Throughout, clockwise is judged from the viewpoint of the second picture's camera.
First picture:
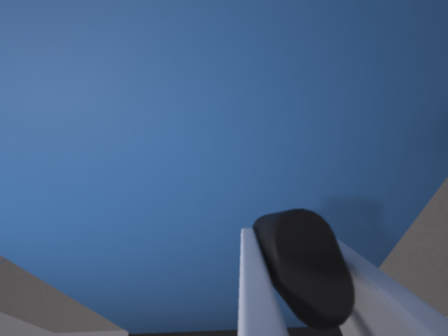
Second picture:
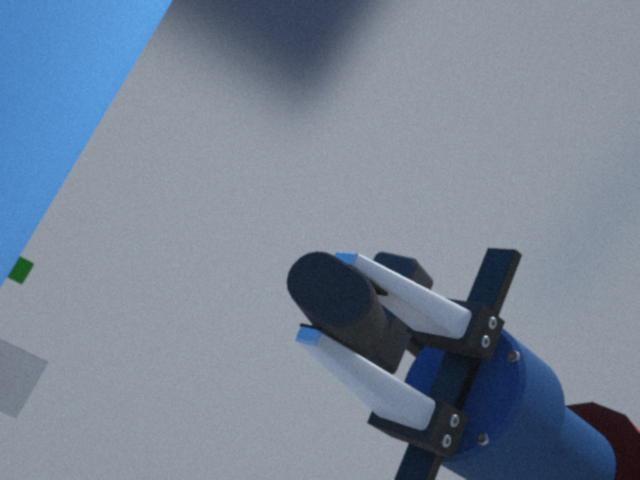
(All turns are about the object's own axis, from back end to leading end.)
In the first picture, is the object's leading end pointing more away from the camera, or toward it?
away

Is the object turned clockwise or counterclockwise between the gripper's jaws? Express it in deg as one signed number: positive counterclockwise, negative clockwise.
-12
